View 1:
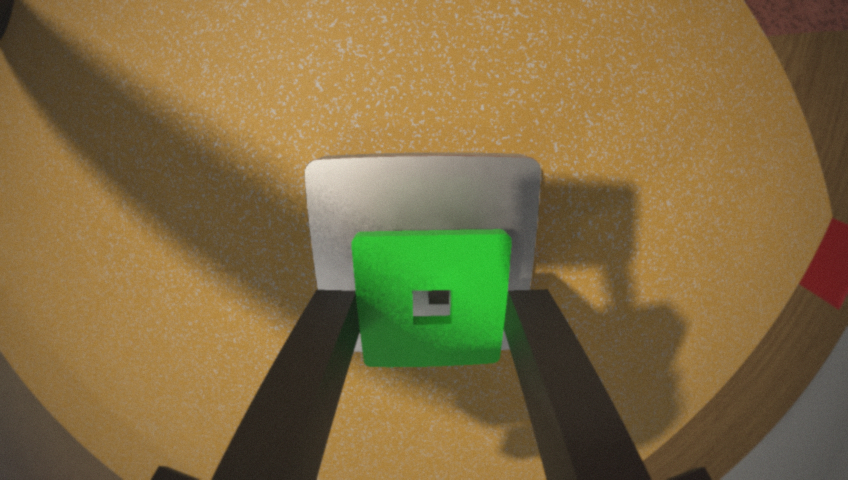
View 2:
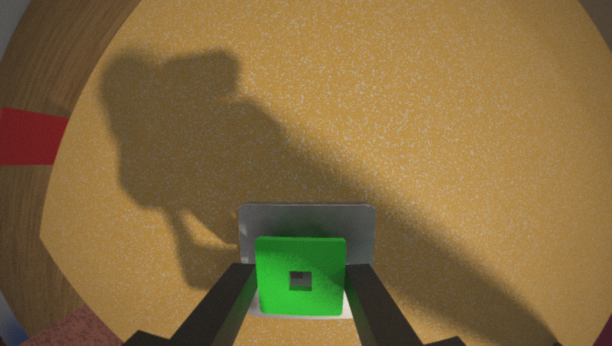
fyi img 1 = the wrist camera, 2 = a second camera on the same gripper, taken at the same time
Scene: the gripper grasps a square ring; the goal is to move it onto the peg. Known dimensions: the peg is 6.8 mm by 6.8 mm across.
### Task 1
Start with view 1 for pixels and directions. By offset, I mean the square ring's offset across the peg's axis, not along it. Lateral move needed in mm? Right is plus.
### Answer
2.4 mm
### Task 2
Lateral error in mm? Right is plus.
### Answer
-2.4 mm
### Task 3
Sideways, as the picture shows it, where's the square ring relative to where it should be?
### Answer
Too far left
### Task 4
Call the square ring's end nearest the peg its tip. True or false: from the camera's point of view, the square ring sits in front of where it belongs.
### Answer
True
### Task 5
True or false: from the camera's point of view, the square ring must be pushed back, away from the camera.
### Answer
True
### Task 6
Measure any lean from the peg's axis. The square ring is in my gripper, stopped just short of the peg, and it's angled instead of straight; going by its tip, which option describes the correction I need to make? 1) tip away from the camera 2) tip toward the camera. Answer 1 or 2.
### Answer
2
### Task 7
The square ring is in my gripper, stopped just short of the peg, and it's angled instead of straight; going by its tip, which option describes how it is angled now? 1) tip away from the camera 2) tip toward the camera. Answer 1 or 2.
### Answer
1
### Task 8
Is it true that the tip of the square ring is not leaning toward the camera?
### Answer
Yes
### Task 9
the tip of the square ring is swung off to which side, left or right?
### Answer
left
